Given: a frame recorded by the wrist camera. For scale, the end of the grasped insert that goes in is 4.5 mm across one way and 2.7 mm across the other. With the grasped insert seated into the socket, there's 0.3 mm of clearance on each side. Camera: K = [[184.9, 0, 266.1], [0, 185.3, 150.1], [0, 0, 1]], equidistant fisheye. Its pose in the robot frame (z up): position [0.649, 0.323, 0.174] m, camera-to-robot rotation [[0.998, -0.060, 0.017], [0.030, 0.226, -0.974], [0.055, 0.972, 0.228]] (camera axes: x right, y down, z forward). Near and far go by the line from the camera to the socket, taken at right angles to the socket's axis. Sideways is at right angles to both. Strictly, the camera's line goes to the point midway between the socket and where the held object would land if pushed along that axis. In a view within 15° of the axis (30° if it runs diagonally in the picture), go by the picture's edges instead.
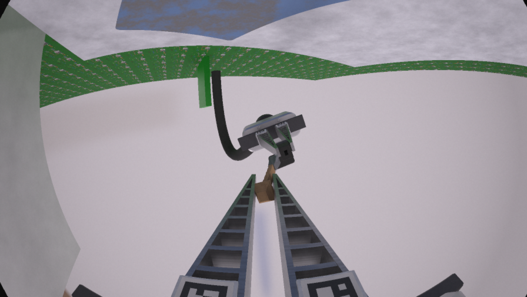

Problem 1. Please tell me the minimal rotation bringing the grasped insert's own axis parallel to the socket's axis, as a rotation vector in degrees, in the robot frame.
[-2, 0, -11]
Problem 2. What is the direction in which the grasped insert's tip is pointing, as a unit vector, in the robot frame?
[0.19, -0.98, -0.08]
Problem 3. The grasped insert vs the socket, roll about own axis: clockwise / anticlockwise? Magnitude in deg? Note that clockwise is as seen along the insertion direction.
Hard to tell from this view: probably between 40 degrees clockwise and 12 degrees anticlockwise. A closer look or another angle would help.
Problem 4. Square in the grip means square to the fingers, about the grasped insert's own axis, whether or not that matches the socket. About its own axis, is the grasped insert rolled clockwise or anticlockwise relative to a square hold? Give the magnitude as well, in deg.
Hard to tell from this view: probably between 18 degrees clockwise and 35 degrees anticlockwise. I'd look again from closer, or from another side.
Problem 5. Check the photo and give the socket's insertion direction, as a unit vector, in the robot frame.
[0.00, -1.00, -0.04]
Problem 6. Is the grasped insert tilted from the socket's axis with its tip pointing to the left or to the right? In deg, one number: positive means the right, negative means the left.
11
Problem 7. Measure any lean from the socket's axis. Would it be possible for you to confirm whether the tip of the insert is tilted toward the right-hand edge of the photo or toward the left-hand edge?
It is tilted toward the right-hand edge.
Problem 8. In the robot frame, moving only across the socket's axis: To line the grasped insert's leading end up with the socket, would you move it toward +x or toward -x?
+x
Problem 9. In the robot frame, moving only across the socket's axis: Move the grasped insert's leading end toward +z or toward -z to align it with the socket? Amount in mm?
-z, 1.9 mm
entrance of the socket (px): [286, 152]
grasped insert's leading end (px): [276, 155]
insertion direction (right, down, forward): [-0.03, -0.26, 0.96]
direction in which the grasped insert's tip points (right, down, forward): [0.16, -0.31, 0.94]
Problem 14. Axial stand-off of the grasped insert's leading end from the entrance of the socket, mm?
Can't tell exactly at this size: roughly 0 to 8 mm. A closer look would help.
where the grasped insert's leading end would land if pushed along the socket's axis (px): [276, 155]
